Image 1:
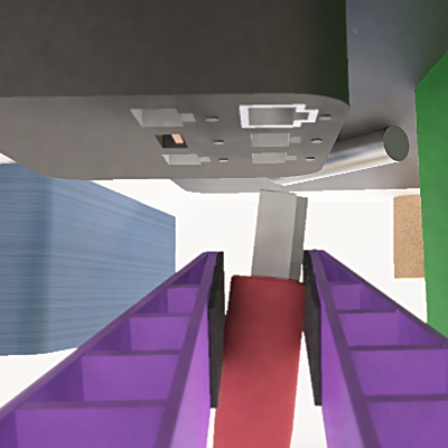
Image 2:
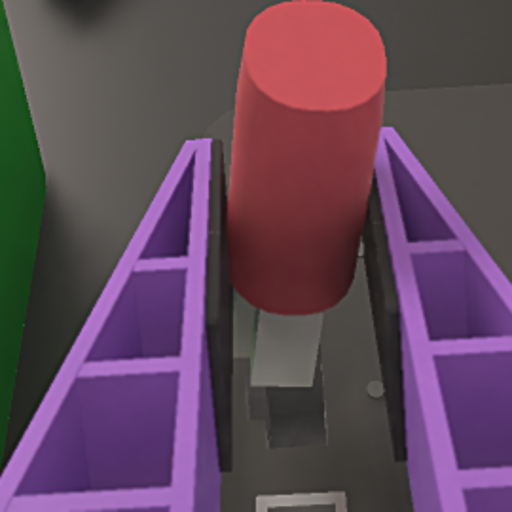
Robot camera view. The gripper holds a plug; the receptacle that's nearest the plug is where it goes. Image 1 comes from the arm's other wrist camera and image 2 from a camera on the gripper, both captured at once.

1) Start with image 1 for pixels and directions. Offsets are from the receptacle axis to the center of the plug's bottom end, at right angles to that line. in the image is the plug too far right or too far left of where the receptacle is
too far right

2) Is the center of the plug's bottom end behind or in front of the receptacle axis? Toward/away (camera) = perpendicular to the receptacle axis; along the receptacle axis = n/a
Behind

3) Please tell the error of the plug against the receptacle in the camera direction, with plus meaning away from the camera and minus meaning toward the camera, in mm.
+1.2 mm

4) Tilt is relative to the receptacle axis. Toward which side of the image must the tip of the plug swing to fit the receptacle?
Left

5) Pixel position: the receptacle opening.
x=270, y=140

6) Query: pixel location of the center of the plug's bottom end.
x=277, y=195

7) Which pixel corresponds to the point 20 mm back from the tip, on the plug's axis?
x=266, y=306

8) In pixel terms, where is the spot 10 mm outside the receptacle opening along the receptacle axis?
x=271, y=194

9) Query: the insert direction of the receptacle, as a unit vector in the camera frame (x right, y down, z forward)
[-0.02, -0.98, 0.17]

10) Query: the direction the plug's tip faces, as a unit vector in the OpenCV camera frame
[0.11, -0.98, 0.18]

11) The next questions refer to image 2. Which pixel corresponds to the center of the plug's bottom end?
x=278, y=337

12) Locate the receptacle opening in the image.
x=294, y=395

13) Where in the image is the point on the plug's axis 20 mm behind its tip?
x=292, y=227

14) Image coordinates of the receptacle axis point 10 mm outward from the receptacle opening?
x=290, y=347

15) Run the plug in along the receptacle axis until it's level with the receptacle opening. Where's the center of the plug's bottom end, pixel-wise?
x=283, y=386

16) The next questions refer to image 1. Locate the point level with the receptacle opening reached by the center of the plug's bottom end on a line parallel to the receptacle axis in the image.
x=276, y=141
